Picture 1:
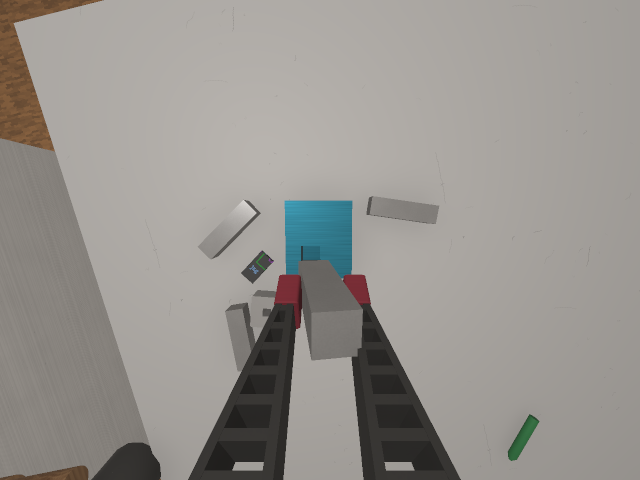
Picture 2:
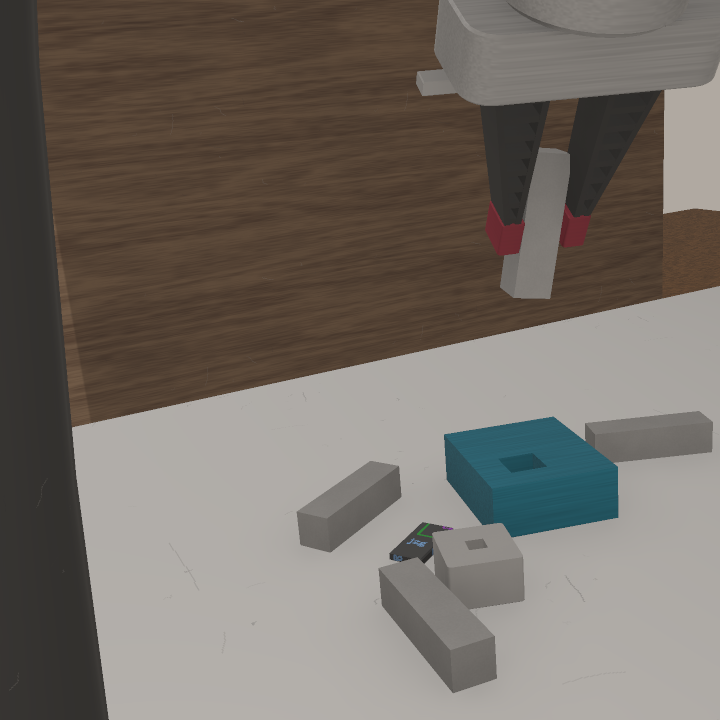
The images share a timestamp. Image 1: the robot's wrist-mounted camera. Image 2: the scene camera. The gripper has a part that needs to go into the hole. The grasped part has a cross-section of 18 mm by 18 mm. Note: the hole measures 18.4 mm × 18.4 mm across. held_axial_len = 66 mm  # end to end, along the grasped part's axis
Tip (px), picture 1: [313, 274]
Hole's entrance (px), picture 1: [310, 255]
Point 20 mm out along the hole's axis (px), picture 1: [309, 259]
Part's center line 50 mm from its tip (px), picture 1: [328, 313]
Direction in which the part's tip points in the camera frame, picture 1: [-0.15, -0.18, 0.97]
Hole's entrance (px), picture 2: [522, 462]
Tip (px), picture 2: [524, 292]
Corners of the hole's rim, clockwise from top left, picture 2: [497, 458], [532, 453], [547, 466], [511, 472]
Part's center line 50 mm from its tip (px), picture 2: [540, 186]
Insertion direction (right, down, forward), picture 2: [0.08, 0.95, 0.29]
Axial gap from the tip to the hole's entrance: 84.9 mm
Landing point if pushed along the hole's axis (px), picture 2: [530, 459]
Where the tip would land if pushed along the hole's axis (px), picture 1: [315, 253]
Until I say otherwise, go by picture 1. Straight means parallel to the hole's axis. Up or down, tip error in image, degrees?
Up 5°
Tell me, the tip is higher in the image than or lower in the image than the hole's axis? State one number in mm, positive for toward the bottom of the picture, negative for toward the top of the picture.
-1.8
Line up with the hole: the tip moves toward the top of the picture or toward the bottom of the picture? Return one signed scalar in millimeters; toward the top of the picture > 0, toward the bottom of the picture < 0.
-1.8
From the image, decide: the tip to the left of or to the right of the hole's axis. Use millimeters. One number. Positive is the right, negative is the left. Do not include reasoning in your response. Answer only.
5.0
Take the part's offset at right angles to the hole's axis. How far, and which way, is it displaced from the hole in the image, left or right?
5.0 mm right
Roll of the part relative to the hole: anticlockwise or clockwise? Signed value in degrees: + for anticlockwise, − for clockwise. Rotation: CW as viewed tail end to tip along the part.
0
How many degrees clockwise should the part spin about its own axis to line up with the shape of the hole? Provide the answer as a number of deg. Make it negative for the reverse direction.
0
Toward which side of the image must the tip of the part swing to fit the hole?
Right
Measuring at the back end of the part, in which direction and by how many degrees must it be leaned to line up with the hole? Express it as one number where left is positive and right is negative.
+9°
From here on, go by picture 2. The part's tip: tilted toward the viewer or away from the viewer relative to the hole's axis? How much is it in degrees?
Away, 2°
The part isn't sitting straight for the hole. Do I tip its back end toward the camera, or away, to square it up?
Away
